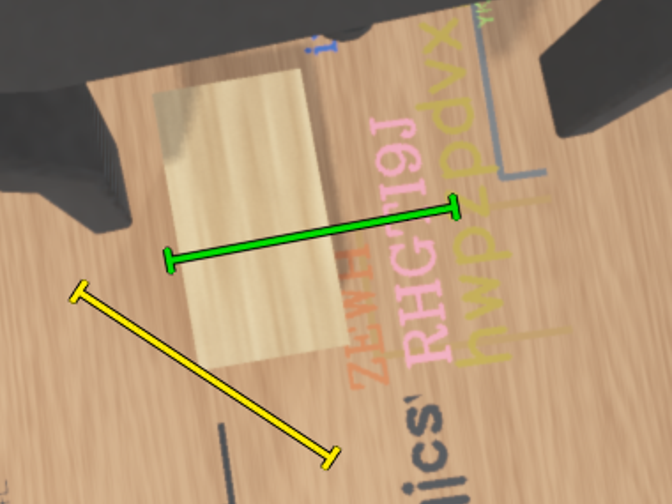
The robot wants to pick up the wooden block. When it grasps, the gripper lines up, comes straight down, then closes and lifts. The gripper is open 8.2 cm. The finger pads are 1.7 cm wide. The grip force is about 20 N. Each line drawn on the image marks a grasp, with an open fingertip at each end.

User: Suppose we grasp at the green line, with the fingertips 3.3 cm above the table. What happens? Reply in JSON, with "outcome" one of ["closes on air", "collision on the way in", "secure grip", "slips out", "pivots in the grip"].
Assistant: {"outcome": "secure grip"}
